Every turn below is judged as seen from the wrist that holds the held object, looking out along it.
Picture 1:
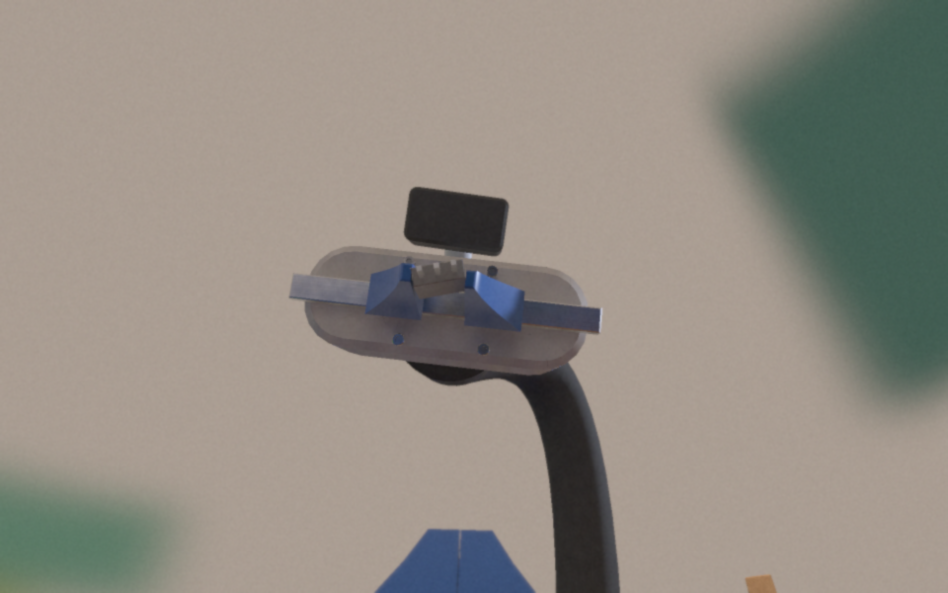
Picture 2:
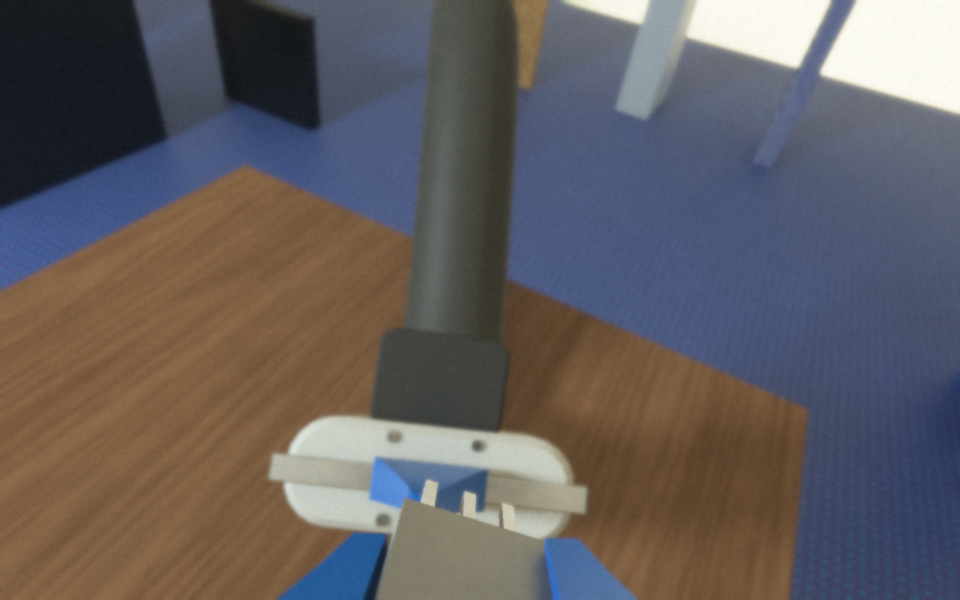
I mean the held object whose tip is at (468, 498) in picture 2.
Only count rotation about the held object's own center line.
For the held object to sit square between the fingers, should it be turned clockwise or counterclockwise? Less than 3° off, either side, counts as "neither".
counterclockwise
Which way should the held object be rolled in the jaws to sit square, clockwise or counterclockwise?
counterclockwise
